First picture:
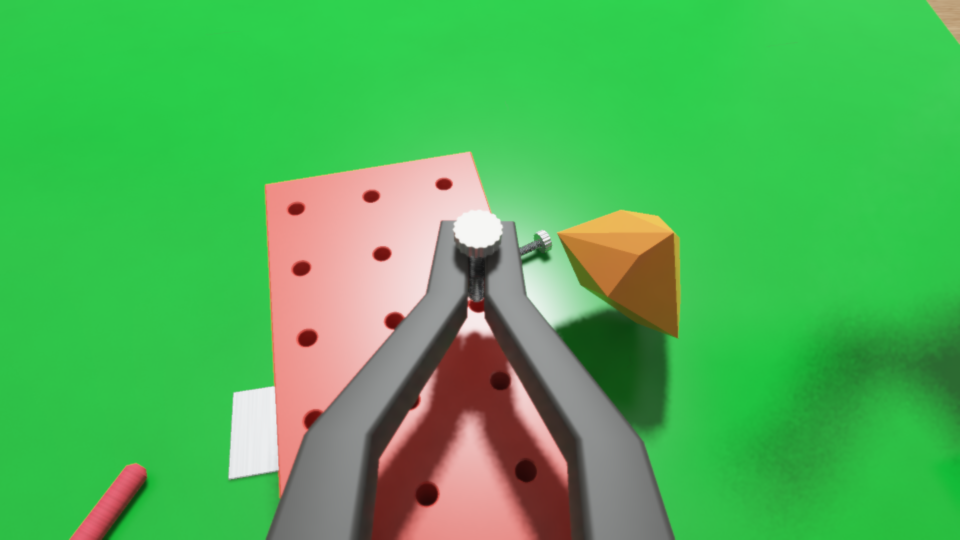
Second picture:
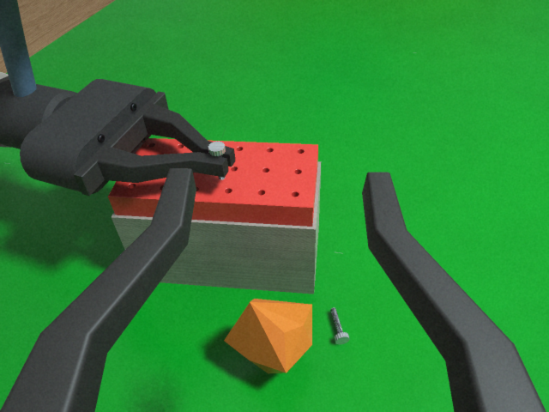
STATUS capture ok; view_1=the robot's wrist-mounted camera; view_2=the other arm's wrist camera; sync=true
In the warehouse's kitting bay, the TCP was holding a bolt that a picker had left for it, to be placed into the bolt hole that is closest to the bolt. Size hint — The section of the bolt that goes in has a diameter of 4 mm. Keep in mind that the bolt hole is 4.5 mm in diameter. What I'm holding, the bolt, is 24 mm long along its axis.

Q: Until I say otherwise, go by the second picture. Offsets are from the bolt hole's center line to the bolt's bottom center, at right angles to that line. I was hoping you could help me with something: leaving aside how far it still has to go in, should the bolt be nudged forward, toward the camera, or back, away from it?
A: forward

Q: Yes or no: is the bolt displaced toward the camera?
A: No

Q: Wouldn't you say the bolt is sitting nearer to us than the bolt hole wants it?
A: No

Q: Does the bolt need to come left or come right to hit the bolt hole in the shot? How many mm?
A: Right, 2.5 mm

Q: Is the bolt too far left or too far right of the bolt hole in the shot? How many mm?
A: Left, 2.5 mm
